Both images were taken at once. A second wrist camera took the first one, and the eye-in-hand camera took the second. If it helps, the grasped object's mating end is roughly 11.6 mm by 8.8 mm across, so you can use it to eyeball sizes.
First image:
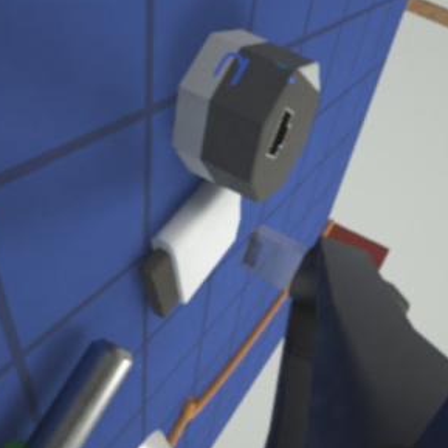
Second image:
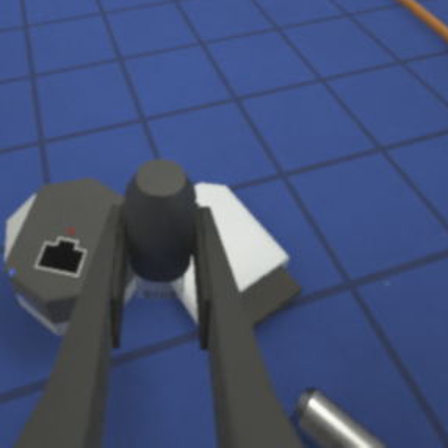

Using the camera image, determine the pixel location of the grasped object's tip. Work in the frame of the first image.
(249, 245)

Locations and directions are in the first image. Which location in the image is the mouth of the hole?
(279, 133)

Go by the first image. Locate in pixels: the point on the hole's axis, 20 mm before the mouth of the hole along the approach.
(348, 165)

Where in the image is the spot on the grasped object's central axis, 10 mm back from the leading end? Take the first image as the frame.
(282, 262)

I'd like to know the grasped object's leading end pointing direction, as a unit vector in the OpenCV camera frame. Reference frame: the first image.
[-0.89, -0.44, 0.09]

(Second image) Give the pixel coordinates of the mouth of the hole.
(61, 258)

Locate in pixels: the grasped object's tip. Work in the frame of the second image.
(160, 286)

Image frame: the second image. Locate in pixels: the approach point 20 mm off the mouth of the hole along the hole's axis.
(49, 221)

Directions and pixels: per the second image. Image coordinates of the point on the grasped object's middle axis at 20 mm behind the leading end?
(160, 244)

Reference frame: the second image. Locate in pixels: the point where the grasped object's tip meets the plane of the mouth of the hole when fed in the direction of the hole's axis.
(160, 295)

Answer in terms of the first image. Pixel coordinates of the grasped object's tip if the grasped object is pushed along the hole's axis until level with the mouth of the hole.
(232, 237)

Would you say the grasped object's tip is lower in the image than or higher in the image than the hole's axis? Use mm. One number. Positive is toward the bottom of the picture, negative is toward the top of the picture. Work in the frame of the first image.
30

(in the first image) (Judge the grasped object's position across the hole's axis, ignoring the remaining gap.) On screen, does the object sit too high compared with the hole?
No

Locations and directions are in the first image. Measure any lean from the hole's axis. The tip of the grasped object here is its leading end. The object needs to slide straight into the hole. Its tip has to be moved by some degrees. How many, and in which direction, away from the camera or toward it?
2 degrees, away from the camera.

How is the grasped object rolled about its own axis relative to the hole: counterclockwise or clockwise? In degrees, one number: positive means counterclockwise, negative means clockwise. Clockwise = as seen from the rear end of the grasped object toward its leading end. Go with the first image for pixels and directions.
11
